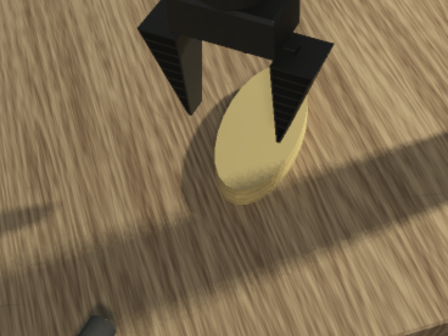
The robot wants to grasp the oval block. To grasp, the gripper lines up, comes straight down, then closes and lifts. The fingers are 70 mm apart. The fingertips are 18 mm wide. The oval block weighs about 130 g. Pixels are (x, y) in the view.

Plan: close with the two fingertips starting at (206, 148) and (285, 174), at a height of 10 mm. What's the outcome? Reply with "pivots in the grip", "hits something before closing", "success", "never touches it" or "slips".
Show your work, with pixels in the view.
Way in: clear.
The fingers overlap it by 8 mm from their tips.
Width at the pads: 61 mm
Once gripped, the pads press on it about 10° from head-on.
Weight: about 130 g
Center of mass: (262, 130), 38 mm horizontally from the middle of where it's gripped
The pads can hold that.
Answer: success
